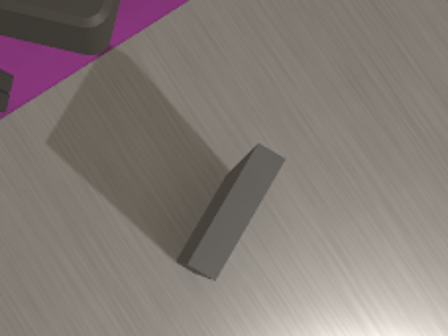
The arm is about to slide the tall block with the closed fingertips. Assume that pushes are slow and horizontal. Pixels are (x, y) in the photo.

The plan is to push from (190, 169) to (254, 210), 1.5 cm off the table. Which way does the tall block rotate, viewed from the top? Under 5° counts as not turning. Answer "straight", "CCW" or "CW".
CW
